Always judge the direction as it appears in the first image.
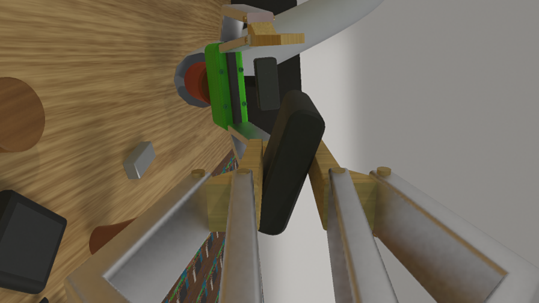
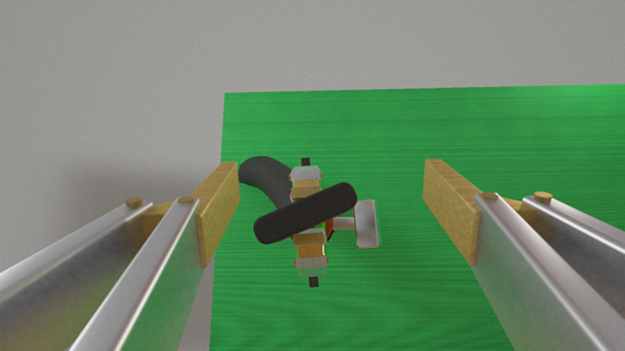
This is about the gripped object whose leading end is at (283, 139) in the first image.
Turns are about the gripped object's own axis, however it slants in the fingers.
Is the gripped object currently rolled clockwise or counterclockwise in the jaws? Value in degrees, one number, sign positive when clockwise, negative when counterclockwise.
19
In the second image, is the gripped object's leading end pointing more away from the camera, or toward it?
toward
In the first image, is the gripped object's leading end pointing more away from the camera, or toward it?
away
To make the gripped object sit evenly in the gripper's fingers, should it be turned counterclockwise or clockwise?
counterclockwise
